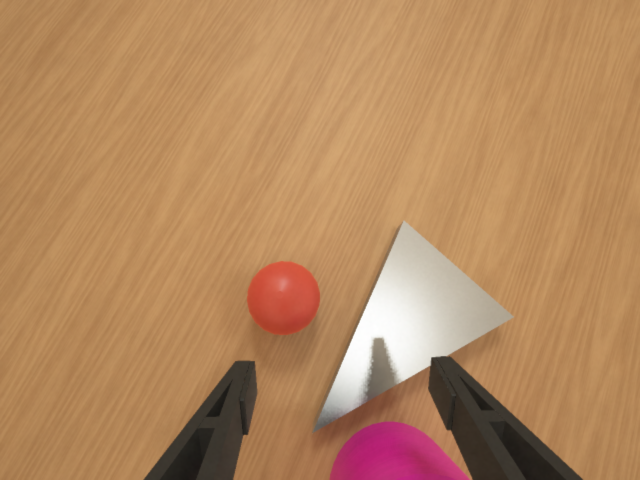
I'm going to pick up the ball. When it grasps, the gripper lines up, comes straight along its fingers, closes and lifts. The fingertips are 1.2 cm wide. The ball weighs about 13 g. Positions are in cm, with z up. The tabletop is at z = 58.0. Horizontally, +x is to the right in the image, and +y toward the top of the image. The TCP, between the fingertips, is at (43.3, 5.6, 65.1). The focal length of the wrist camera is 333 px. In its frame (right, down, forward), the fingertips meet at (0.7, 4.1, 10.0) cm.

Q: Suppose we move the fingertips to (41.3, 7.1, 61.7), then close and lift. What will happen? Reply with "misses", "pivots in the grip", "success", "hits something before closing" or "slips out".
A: misses
